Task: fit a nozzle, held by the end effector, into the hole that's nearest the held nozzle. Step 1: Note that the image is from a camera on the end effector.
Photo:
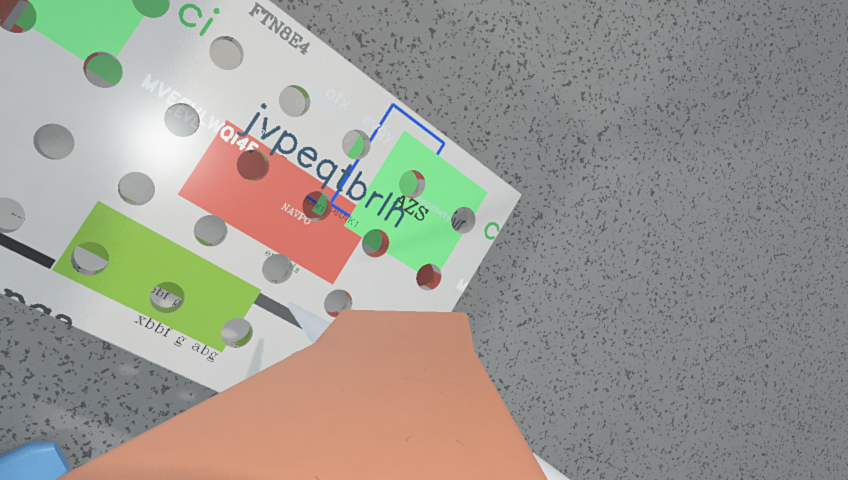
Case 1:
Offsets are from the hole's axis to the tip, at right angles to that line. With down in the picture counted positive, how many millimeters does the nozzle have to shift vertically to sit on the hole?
-6.5 mm

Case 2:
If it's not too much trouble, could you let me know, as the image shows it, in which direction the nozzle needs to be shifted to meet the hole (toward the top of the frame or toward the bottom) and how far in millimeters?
Toward the top of the frame, 6.5 mm

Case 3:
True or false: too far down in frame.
True

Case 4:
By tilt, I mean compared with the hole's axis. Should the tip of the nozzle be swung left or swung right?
It should be swung right.

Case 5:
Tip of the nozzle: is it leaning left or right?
Left.
